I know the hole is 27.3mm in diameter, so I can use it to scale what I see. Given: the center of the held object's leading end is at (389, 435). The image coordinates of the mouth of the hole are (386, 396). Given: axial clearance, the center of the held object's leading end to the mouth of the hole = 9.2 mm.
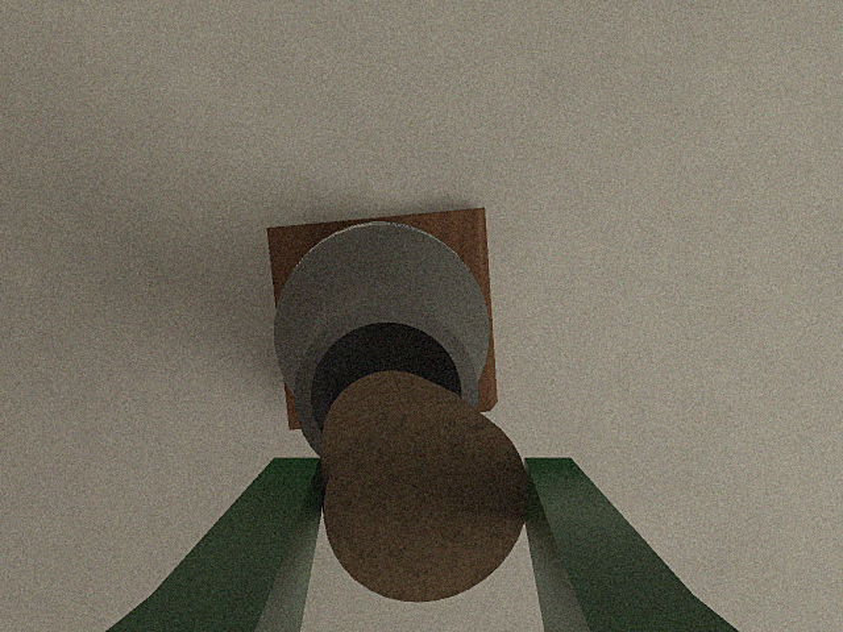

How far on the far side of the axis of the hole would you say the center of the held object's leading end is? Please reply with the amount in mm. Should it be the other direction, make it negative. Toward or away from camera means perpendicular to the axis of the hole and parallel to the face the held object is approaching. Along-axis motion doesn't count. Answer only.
4.5
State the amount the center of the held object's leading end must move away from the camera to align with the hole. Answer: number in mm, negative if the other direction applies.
-4.5
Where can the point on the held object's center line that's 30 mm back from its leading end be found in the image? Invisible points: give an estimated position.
(425, 500)
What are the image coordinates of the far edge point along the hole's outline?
(391, 467)
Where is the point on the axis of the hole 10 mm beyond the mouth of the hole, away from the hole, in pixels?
(387, 411)
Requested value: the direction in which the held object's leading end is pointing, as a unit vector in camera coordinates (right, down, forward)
[-0.21, -0.17, 0.96]
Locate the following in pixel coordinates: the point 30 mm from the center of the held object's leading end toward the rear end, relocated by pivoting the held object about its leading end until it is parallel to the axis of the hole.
(394, 502)
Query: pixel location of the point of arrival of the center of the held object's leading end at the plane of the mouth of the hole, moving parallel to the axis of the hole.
(388, 420)
